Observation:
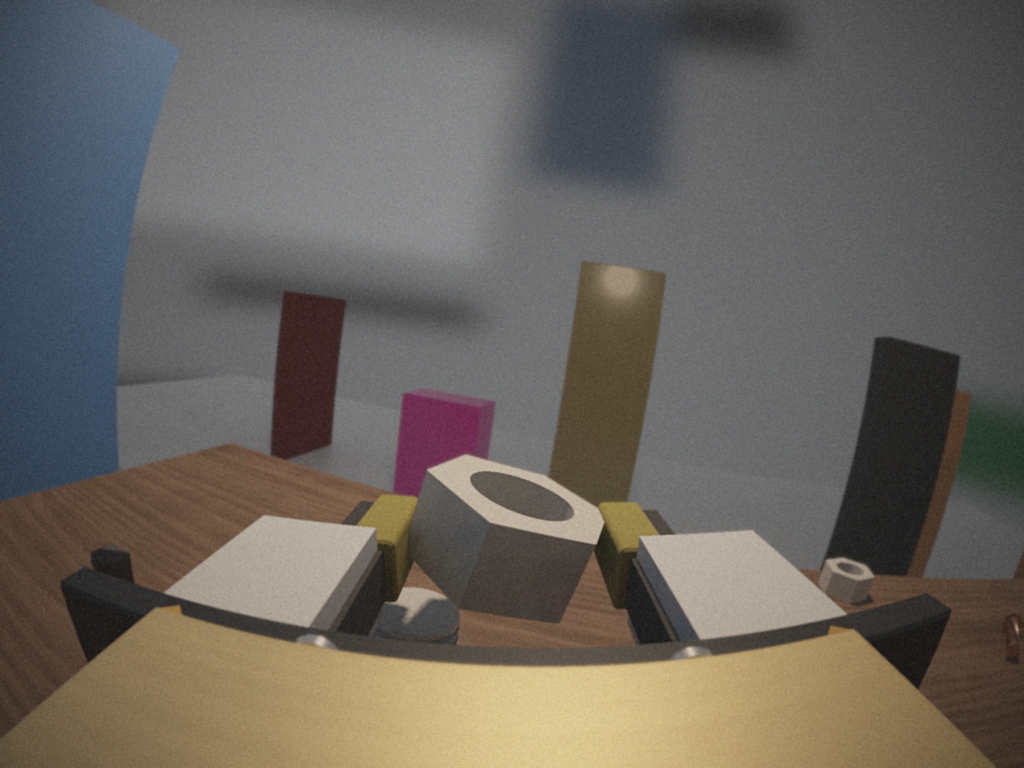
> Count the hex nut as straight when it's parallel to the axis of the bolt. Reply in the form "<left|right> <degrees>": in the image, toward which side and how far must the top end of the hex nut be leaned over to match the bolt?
left 11

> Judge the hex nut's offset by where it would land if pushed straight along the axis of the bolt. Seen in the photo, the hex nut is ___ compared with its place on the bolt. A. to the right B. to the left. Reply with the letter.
A

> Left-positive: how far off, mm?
-14.9 mm

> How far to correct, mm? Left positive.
14.9 mm

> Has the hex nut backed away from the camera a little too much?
No

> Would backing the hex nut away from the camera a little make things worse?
No
